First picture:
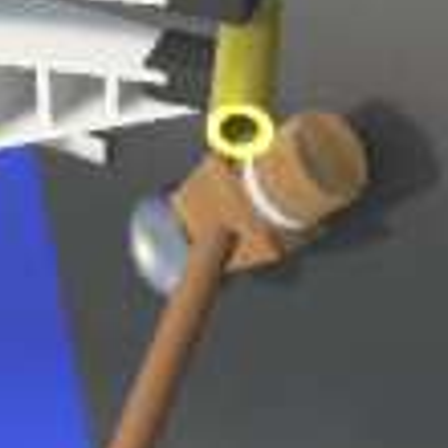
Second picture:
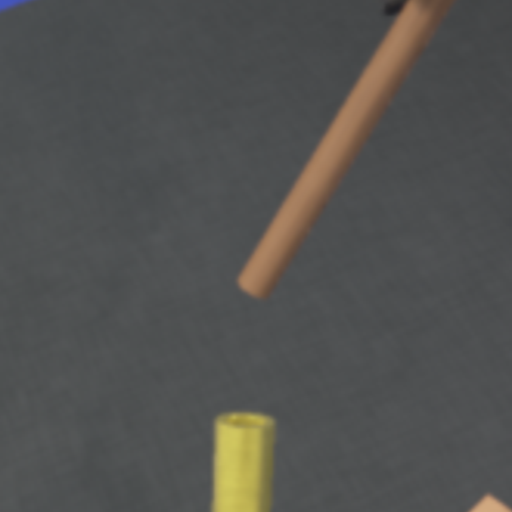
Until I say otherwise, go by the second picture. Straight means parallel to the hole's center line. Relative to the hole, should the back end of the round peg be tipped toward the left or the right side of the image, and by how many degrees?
Toward the left side, 26.8 degrees
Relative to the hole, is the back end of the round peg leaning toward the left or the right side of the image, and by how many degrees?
Toward the right side, 26.8 degrees
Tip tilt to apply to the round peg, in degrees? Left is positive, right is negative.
-26.8°
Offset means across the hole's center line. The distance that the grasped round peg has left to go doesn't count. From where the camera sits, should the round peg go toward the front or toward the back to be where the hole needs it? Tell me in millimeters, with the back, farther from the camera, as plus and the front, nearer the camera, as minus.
+1.0 mm
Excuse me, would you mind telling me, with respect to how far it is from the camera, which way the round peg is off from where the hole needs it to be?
Too near the camera
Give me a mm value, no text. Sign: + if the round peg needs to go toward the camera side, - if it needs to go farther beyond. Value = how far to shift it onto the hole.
-1.0
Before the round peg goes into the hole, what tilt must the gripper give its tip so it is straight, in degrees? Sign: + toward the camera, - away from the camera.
+16.0°
